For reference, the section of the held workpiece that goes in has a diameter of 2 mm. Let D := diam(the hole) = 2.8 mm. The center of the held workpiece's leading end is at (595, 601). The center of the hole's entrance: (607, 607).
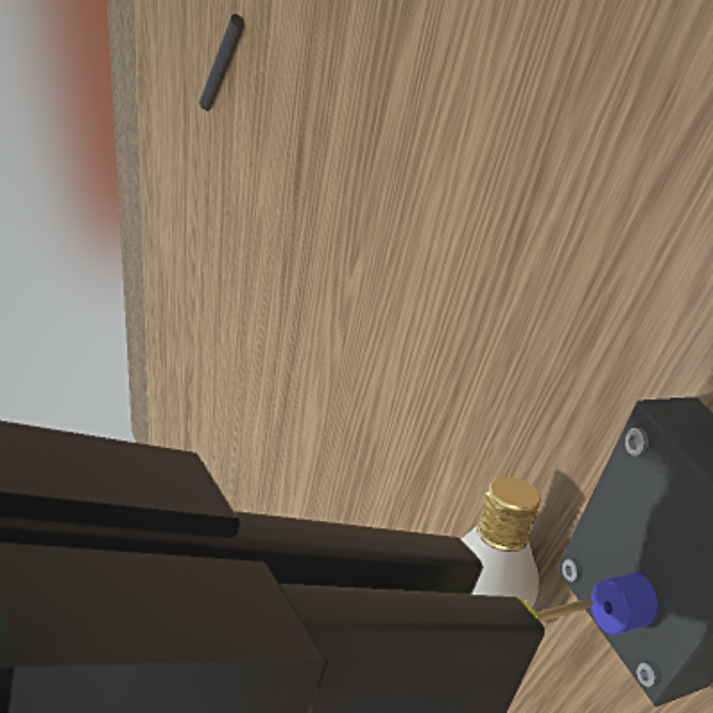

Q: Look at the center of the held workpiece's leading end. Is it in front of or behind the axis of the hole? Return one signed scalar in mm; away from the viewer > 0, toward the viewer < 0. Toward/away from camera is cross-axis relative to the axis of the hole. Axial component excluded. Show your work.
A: Tip at (595, 601), hole at (607, 607)
Gap along the axis ≈ 4.7 mm
Pushed straight in, it lands at (613, 597)
Its miss has a component of 7.8 px toward the viewer
Scale that way ≈ 3.16 px/mm
Offset = 7.8 / 3.16 = 2.5 mm
Final answer: -2.5
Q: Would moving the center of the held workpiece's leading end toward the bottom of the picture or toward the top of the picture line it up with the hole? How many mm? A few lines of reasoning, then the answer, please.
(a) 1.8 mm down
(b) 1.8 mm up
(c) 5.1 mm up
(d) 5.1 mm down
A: Tip at (595, 601), hole at (607, 607)
Gap along the axis ≈ 4.7 mm
Pushed straight in, it lands at (613, 597)
Its miss has a component of 8.9 px toward the top of the picture
Scale that way ≈ 4.98 px/mm
Offset = 8.9 / 4.98 = 1.8 mm
Final answer: a
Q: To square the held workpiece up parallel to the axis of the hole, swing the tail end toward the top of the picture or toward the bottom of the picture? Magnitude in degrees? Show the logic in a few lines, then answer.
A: Tip at (595, 601)
10 mm back along its center line: (553, 613)
If it were straight, that would be at (554, 612)
The difference has a component of 0.3 px toward the bottom of the picture
At about 5.31 px/mm, that's 0.3 / 5.31 = 0.1 mm
Its tail end leans asin(0.1 / 10) = 1° that way, so its tip points toward the top of the picture
Final answer: 1 degree up
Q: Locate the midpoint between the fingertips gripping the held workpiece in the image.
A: (483, 629)
